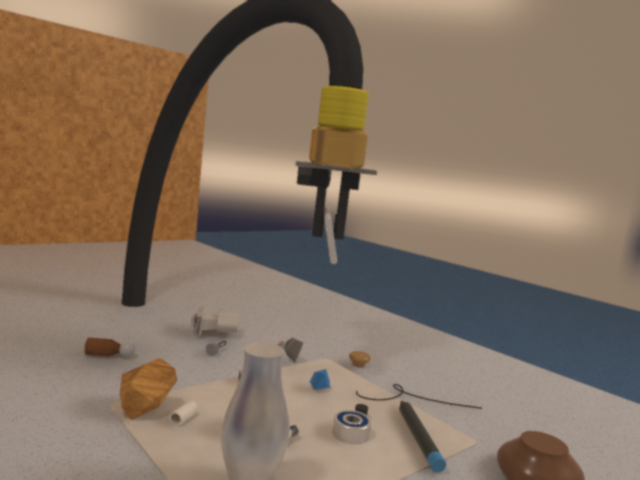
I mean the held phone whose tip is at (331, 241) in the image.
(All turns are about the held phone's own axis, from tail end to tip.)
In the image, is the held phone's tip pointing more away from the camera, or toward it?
toward

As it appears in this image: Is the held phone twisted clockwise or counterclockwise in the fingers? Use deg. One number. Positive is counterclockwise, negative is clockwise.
15
